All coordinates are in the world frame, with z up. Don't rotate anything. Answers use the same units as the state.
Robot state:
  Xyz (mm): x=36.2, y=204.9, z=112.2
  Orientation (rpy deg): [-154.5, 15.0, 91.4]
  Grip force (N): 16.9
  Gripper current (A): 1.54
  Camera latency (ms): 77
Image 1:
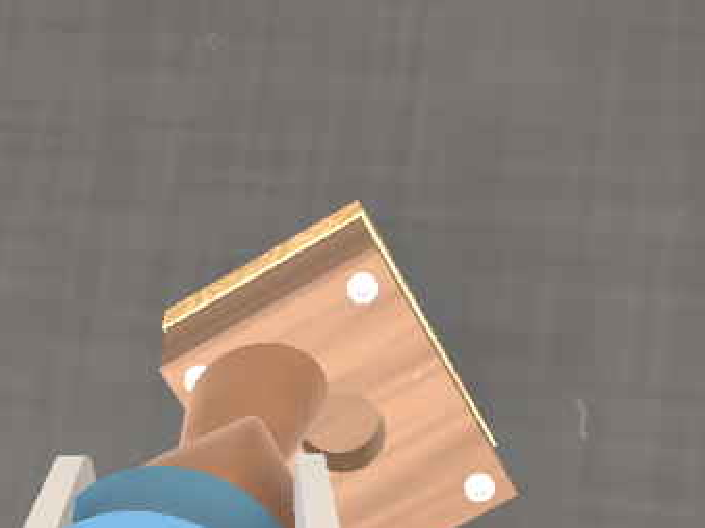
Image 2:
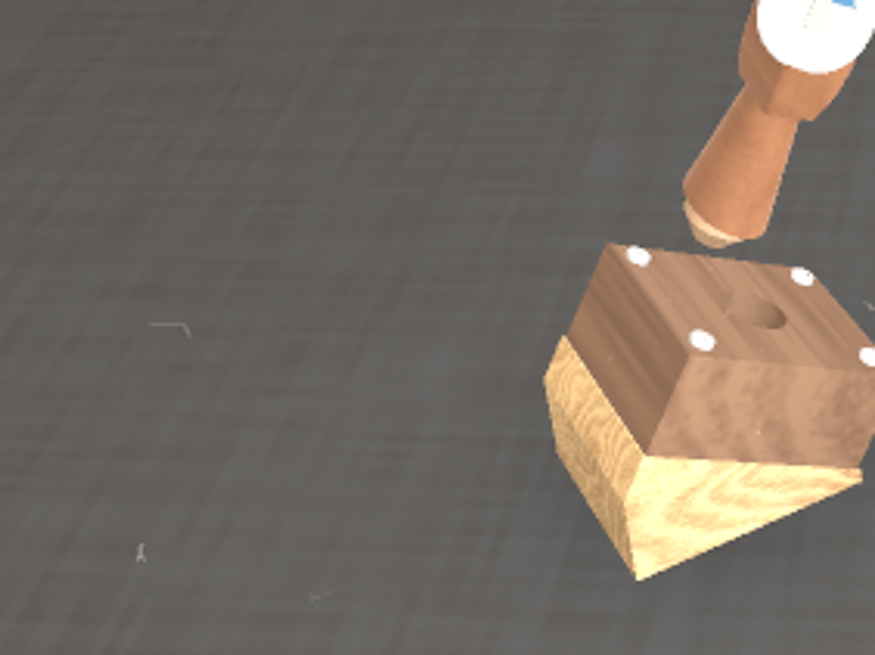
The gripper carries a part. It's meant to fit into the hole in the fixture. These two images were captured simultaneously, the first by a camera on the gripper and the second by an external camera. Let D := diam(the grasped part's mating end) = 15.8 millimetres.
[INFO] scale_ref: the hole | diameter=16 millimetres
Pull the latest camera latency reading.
77 ms
